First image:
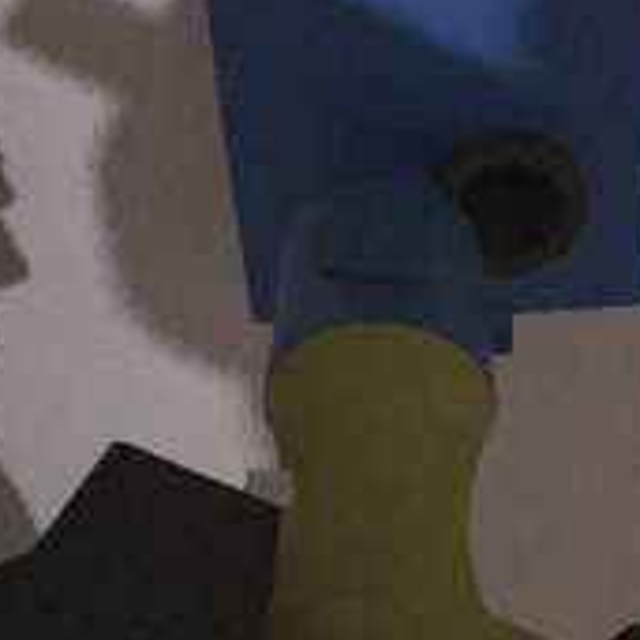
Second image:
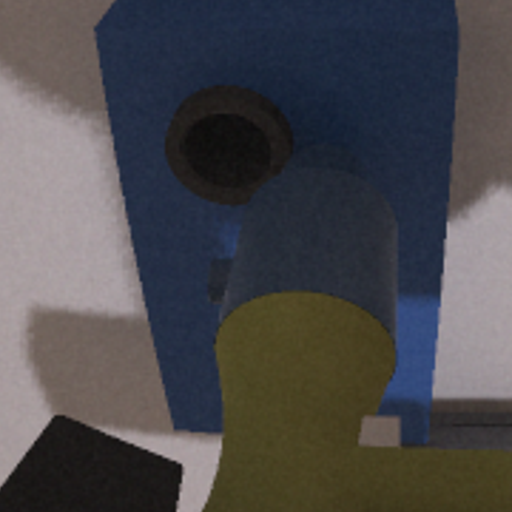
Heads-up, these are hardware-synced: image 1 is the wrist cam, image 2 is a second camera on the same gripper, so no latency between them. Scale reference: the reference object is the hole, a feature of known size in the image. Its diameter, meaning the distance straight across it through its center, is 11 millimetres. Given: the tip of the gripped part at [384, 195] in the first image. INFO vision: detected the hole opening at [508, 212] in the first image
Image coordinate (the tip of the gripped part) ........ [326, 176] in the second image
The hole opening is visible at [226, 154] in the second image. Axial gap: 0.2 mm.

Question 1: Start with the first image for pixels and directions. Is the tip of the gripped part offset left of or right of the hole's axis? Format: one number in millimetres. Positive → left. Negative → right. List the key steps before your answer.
Tip at [384, 195], hole at [508, 212]
Gap along the axis ≈ 0.2 mm
Pushed straight in, it lands at [384, 194]
Its miss has a component of 122.9 px left
Scale that way ≈ 10.13 px/mm
Offset = 122.9 / 10.13 = 12.1 mm
Answer: 12.1

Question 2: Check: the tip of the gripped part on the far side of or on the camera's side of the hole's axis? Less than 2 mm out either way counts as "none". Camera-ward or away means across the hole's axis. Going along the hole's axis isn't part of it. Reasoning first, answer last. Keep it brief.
The first image: tip at [384, 195], hole at [508, 212]
The second image: tip at [326, 176], hole at [226, 154]
Let g be the gap along the axis, d the offset away from the first image's camera, and s the offset to the right in the first image
s ≈ -12.1 mm
In the first image it looks -3.6 mm out along the axis: 0.56 g + 0.82 d + 0.08 s = -3.6
In the second image it looks -1.0 mm out along the axis: 0.57 g - 0.77 d + 0.3 s = -1.0
Solving: g = 0.1 mm, d = -3.3 mm
Answer: camera's side

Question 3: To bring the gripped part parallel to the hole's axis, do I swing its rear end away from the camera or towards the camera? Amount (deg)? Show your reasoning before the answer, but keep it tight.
If it were straight, the gripped part would be seen about 33° from end-on
It's seen about 33° from end-on
Its rear end leans 33 - 33 = 0°
Answer: 0°
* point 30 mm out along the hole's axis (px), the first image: [542, 424]
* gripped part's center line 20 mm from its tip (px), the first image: [380, 325]
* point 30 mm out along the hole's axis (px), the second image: [174, 325]
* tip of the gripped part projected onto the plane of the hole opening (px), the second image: [326, 175]
